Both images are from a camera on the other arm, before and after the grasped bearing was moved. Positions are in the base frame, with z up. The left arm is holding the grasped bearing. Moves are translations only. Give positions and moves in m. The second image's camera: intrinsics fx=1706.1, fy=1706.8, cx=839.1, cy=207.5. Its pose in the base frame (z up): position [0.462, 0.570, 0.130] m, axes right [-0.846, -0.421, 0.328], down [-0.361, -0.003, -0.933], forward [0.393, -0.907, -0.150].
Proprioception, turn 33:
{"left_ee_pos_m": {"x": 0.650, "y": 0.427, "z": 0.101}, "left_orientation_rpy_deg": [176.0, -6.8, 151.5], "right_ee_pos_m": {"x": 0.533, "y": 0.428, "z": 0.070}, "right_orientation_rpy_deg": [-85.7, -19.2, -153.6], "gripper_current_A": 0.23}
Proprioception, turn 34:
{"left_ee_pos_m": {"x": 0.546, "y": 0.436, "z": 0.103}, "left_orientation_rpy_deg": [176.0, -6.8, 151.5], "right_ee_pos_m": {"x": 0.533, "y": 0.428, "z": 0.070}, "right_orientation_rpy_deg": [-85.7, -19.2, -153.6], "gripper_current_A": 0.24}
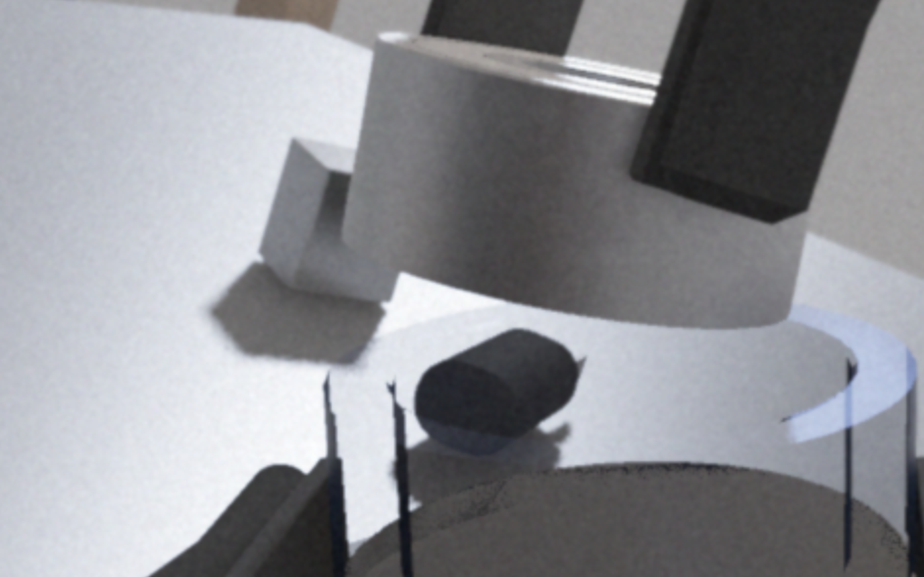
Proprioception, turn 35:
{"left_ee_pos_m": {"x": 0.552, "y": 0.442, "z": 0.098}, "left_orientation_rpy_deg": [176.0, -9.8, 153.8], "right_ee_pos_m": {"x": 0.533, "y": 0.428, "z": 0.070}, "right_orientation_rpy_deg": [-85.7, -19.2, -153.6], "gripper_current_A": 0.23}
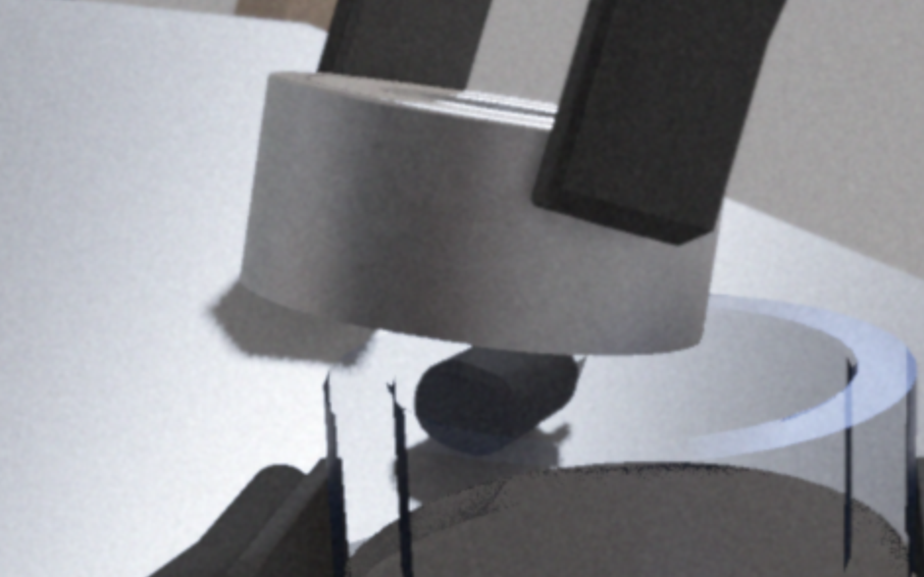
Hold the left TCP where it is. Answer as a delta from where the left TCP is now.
{"x": 0.000, "y": 0.000, "z": 0.000}
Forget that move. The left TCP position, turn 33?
{"x": 0.650, "y": 0.427, "z": 0.101}
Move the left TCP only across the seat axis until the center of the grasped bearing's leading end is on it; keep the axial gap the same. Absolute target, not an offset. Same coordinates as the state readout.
{"x": 0.541, "y": 0.435, "z": 0.102}
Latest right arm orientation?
[-85.7, -19.2, -153.6]
